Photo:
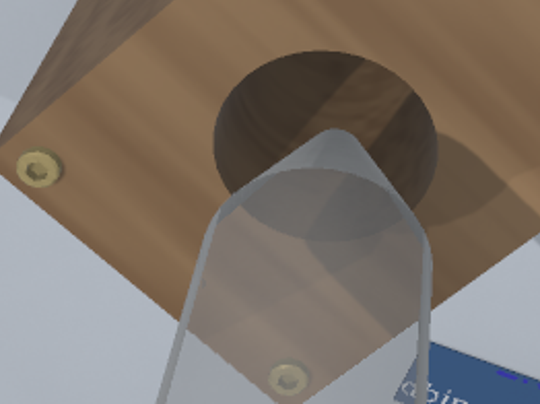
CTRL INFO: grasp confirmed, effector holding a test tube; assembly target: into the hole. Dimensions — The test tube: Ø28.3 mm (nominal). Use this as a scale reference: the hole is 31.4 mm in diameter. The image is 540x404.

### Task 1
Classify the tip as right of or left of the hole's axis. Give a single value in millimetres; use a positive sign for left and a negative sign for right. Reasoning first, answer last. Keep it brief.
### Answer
Tip at (335, 150), hole at (325, 149)
Gap along the axis ≈ 0.2 mm
Pushed straight in, it lands at (335, 150)
Its miss has a component of 10.0 px right
Scale that way ≈ 7.2 px/mm
Offset = 10.0 / 7.2 = 1.4 mm
Final answer: -1.4
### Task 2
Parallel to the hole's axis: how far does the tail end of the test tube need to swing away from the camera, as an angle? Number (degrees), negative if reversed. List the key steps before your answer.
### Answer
Tip at (335, 150)
30 mm back along its center line: (313, 289)
If it were straight, that would be at (313, 289)
The difference has a component of 0.2 px towards the camera
At about 6.8 px/mm, that's 0.2 / 6.8 = 0.0 mm
Its tail end leans asin(0.0 / 30) = 0° that way
Final answer: 0
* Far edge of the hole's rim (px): (310, 240)
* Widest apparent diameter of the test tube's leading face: 51 px
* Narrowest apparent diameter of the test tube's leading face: 43 px
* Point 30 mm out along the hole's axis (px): (301, 288)
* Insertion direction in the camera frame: [-0.01, -0.39, 0.92]
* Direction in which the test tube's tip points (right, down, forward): [-0.01, -0.39, 0.92]
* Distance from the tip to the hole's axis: 1.4 mm
